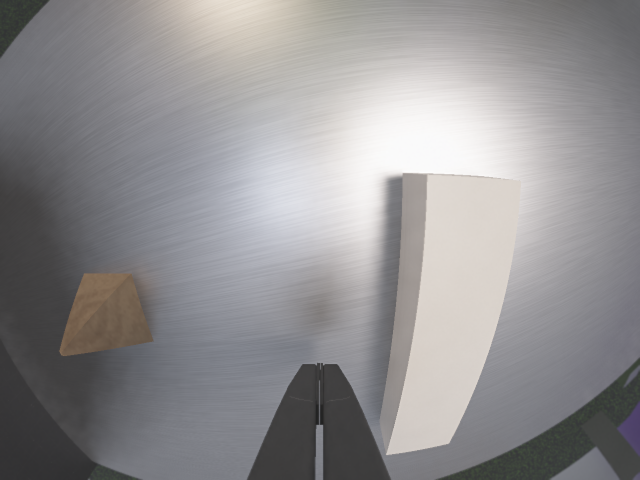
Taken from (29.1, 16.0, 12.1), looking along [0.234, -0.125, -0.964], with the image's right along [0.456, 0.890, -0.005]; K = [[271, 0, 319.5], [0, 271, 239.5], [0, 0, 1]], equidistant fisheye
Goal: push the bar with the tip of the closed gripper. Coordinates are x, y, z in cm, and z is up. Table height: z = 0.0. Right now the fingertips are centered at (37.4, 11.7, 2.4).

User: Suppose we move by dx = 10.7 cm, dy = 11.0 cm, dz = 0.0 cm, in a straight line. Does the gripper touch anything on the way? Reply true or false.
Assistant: true

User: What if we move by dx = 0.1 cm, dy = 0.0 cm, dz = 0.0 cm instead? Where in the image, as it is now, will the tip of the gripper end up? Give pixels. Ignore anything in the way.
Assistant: (321, 375)

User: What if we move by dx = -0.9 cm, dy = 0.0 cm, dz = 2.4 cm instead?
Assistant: (309, 400)

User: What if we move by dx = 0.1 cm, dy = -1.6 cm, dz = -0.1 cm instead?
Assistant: (293, 382)

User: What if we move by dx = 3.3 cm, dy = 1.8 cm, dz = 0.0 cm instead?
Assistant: (379, 399)
